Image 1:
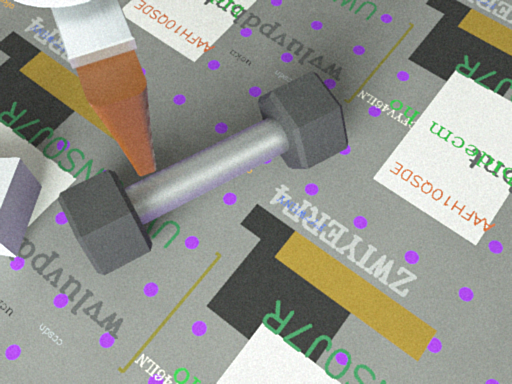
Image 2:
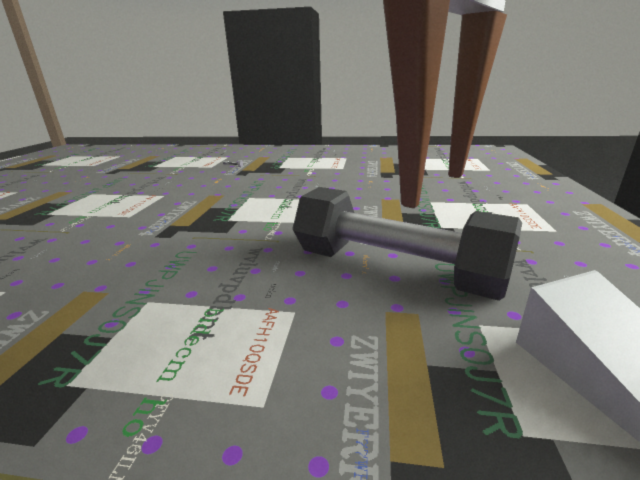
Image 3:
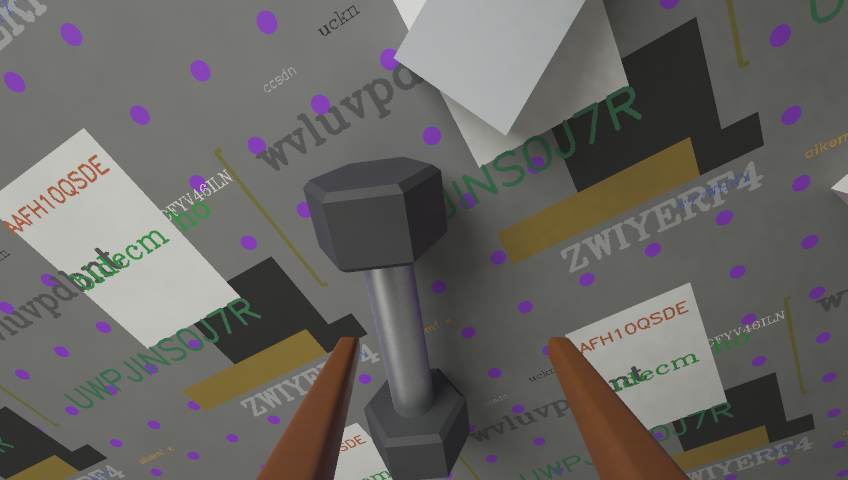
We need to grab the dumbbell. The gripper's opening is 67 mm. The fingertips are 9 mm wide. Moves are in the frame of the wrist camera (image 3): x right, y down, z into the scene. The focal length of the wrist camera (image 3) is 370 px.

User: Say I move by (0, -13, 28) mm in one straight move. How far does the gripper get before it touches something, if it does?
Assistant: All the way
